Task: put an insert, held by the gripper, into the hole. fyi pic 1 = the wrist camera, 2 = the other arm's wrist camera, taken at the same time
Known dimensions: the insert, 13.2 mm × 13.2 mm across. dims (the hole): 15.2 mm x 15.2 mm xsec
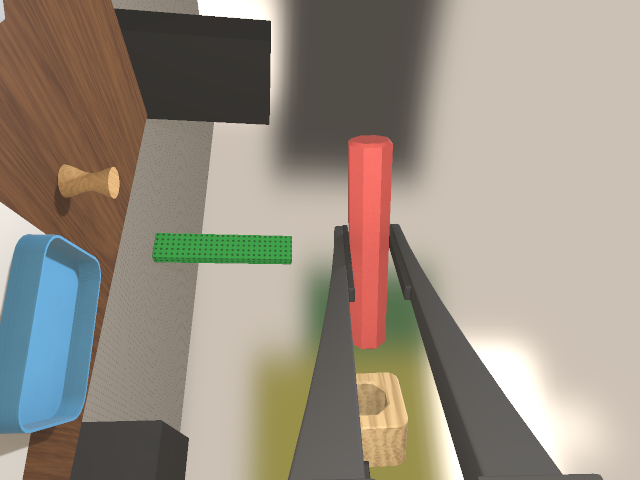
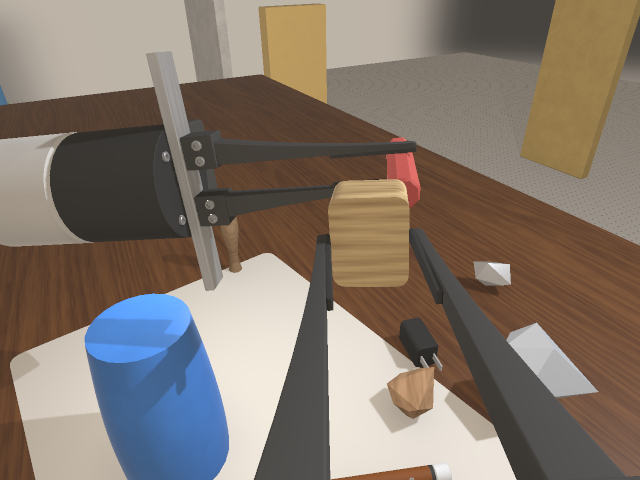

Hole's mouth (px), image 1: (366, 397)
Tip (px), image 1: (366, 339)
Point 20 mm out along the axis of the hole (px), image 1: (366, 355)
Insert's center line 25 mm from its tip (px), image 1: (367, 283)
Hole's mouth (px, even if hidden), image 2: (371, 213)
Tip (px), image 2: (403, 194)
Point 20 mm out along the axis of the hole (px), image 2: (372, 196)
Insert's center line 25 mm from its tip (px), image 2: (401, 176)
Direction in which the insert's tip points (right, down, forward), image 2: [-0.13, 0.43, -0.89]
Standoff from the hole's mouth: 17 mm
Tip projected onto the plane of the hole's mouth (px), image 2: (405, 209)
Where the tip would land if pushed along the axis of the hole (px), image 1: (366, 372)
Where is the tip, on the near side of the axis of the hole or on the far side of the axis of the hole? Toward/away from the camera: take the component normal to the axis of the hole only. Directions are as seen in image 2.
Near side
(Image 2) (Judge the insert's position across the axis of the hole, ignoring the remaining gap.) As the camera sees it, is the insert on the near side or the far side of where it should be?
the near side
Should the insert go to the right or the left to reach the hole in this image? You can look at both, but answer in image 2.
The left
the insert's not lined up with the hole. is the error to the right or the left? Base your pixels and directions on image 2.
to the right
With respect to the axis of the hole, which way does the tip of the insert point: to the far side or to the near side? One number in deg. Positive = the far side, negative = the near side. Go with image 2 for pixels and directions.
0
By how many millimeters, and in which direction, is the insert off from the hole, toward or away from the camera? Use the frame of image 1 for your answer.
13 mm away from the camera
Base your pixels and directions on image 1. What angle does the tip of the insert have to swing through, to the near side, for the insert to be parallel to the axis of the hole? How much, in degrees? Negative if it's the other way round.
0
